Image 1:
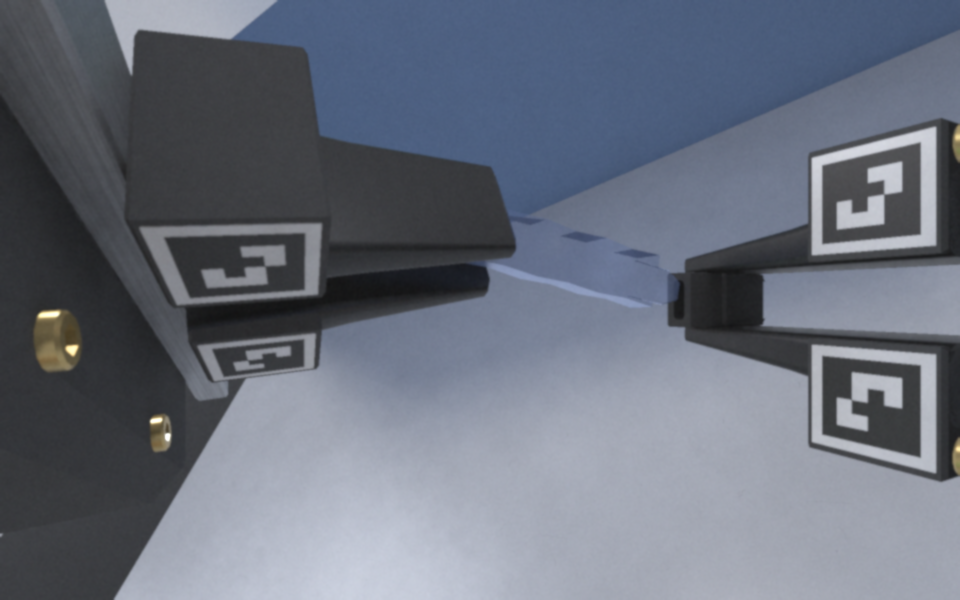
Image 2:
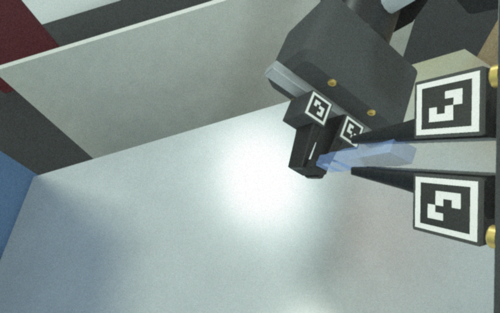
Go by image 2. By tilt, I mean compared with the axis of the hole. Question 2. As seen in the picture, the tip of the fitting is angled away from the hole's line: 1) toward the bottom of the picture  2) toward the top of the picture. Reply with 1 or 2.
1
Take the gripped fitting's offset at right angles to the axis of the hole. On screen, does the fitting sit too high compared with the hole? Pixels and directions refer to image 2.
Yes
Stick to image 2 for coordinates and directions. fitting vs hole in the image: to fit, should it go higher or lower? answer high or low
low
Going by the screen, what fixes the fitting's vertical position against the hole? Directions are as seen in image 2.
Bring it lower
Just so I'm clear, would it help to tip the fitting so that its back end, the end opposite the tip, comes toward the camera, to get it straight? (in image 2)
No
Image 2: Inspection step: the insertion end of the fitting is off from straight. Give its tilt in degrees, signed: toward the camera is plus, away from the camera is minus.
-13.3°
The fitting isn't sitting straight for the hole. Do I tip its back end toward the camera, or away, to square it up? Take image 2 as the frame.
Away
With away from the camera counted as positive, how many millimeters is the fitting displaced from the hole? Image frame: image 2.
-2 mm
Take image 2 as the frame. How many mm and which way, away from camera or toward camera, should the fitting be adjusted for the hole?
2 mm away from the camera.
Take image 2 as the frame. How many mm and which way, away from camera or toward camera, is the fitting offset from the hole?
2 mm toward the camera.
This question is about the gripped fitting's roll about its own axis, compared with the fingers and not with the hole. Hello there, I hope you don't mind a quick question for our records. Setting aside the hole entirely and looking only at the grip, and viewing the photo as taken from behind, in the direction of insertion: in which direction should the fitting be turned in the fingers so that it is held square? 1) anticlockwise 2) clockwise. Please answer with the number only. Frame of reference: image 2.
1
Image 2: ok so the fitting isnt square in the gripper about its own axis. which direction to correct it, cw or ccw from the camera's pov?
ccw
